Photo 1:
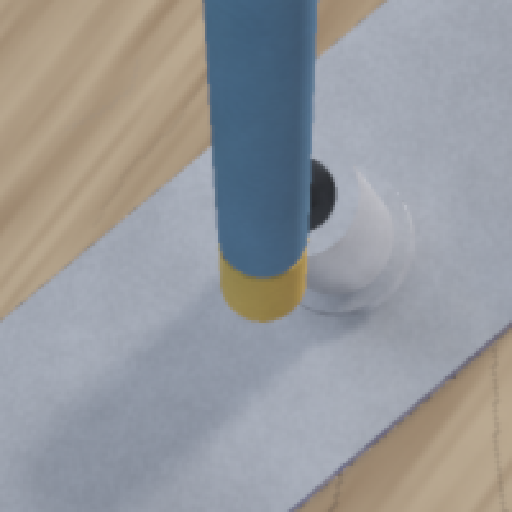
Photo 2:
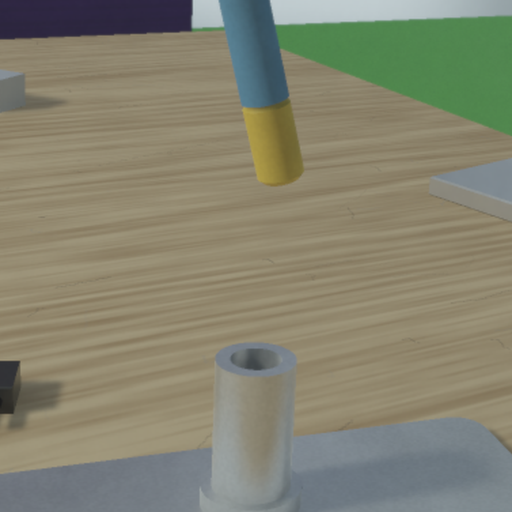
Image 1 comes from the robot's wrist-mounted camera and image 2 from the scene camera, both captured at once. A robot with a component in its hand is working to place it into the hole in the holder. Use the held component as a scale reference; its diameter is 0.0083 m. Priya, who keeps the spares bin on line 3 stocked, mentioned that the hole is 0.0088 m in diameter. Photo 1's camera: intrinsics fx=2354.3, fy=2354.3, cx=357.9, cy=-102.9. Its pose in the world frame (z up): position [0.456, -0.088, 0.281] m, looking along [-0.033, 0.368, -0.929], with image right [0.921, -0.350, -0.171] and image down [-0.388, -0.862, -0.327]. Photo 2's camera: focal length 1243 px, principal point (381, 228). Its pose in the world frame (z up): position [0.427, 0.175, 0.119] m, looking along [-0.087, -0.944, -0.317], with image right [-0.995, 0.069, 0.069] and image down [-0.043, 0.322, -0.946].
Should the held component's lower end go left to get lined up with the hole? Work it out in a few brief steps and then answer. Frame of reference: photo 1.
Lower end at (263, 283), hole at (297, 195)
Gap along the axis ≈ 27.7 mm
Pushed straight in, it lands at (316, 328)
Its miss has a component of 20.2 px right
Scale that way ≈ 8.99 px/mm
Offset = 20.2 / 8.99 = 2.2 mm
So: yes
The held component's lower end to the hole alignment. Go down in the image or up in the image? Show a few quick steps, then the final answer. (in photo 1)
Lower end at (263, 283), hole at (297, 195)
Gap along the axis ≈ 27.7 mm
Pushed straight in, it lands at (316, 328)
Its miss has a component of 133.7 px down in the image
Scale that way ≈ 9.1 px/mm
Offset = 133.7 / 9.1 = 14.7 mm
So: up
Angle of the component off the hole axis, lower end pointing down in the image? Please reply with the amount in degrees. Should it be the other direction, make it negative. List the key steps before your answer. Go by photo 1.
Lower end at (263, 283)
50 mm back along its center line: (261, 84)
If it were straight, that would be at (128, 170)
The difference has a component of 85.2 px up in the image
At about 12.53 px/mm, that's 85.2 / 12.53 = 6.8 mm
Its back end leans asin(6.8 / 50) = 8° that way, so its lower end points down in the image
So: 8
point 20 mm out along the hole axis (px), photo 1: (259, 154)
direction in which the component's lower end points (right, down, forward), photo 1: [-0.03, 0.46, 0.89]
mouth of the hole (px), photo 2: (256, 359)
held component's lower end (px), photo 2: (282, 179)
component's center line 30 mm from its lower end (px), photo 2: (246, 11)
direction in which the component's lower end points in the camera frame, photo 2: [0.17, 0.91, 0.38]
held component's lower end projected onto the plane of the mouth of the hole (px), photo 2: (275, 325)
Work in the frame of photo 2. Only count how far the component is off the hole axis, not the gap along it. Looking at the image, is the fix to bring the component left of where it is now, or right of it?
The fix is to bring it left.
